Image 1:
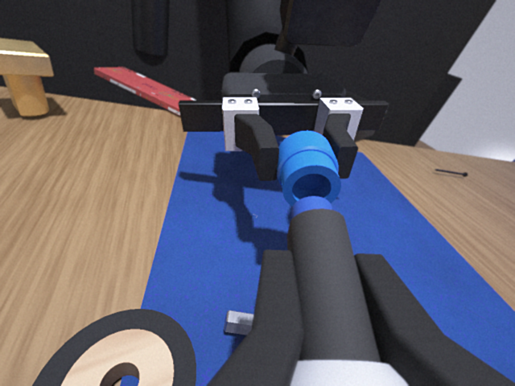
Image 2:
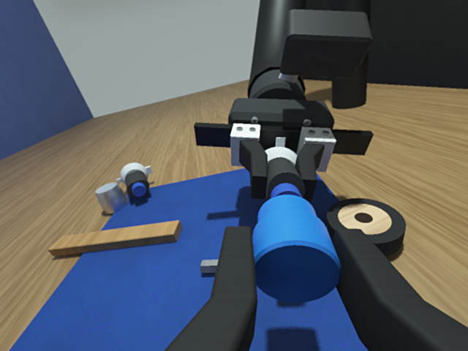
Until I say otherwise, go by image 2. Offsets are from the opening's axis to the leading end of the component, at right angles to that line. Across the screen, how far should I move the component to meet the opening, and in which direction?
1.4 mm to the left
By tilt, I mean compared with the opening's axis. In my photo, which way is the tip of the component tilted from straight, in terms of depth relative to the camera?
Toward the camera
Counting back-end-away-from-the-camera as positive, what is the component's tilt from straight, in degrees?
10.0 degrees
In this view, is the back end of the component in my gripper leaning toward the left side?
Yes
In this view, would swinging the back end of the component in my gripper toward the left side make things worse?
Yes
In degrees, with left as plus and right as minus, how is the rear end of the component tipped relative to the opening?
+2.4°
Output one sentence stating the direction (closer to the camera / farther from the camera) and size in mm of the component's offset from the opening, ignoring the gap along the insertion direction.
The component is 0.7 mm farther from the camera.
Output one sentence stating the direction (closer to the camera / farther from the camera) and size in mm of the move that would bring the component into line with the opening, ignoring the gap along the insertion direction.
Move it 0.7 mm closer to the camera.
